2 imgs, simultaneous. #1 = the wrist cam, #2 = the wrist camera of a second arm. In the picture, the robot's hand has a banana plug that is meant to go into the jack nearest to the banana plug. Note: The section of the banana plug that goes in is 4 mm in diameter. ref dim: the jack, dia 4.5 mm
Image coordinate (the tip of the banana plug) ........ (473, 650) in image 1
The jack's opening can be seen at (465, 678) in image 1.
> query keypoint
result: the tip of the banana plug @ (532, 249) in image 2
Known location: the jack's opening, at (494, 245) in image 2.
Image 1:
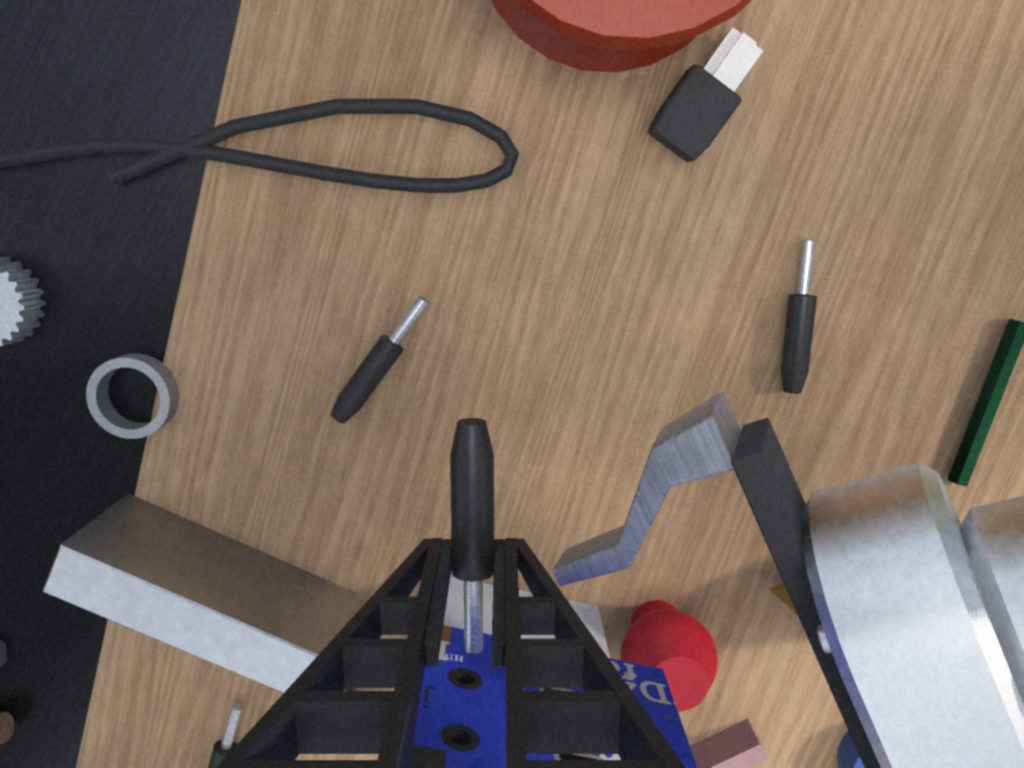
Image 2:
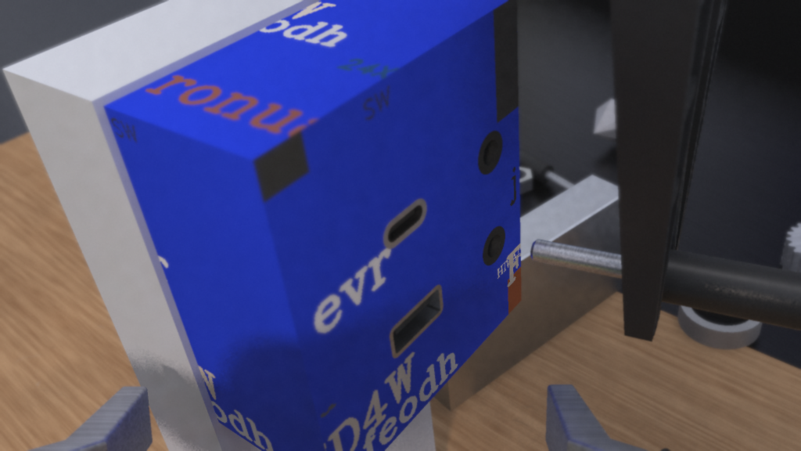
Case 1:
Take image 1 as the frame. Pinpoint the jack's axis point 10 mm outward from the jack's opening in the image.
(474, 637)
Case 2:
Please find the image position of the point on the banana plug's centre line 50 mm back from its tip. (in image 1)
(471, 422)
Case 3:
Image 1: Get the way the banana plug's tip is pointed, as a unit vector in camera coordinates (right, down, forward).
[0.00, 0.98, 0.21]
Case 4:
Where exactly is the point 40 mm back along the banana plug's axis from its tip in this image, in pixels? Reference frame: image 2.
(780, 297)
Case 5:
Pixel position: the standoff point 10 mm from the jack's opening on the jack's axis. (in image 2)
(541, 262)
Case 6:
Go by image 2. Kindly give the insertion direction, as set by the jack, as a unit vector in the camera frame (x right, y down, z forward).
[-0.78, -0.29, 0.55]
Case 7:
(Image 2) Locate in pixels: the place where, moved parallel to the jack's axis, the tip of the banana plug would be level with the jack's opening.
(492, 235)
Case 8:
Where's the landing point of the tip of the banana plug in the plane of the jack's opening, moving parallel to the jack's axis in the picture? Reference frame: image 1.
(465, 685)
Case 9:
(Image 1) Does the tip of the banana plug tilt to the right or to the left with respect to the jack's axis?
Right
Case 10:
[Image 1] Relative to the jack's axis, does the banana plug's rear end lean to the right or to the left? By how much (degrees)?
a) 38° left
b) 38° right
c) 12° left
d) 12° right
c
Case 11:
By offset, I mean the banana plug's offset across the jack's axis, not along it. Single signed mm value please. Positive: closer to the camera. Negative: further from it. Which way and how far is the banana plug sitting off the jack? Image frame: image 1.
2.6
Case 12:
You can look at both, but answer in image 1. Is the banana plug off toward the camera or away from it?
toward
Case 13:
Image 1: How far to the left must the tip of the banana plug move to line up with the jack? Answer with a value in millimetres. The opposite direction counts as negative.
+0.5
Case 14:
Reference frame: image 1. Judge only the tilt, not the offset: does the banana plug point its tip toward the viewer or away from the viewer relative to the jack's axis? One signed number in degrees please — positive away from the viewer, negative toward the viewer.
+1
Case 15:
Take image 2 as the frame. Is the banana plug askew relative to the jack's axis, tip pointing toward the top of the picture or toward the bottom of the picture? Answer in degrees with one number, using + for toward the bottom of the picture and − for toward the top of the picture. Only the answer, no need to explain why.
+8
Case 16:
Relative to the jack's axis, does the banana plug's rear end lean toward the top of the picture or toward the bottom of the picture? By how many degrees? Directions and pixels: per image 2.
Up, 8°
